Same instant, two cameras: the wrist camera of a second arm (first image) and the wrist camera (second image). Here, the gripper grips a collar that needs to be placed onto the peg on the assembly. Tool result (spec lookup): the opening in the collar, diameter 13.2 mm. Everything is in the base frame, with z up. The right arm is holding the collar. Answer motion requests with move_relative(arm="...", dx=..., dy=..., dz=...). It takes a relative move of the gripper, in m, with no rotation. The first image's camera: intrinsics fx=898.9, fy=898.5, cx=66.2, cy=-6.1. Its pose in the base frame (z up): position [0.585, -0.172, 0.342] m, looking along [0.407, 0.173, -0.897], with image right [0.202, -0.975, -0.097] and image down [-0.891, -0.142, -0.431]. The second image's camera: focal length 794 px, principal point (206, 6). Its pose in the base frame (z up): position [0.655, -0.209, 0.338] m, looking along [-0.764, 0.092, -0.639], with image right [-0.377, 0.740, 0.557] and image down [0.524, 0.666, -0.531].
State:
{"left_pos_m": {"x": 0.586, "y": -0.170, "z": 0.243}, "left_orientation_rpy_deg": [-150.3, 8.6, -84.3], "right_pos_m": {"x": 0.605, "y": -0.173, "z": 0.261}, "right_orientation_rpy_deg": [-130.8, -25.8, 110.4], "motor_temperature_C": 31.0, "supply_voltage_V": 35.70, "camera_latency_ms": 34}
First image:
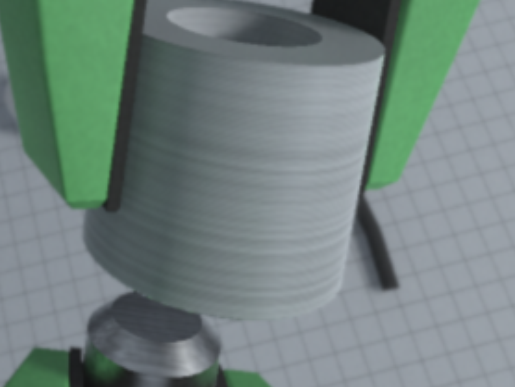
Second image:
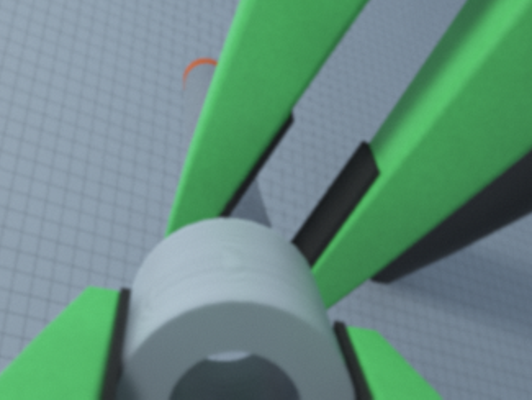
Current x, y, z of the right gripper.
{"x": 0.605, "y": -0.173, "z": 0.261}

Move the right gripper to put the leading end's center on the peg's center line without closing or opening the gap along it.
move_relative(arm="right", dx=0.000, dy=0.004, dz=0.000)
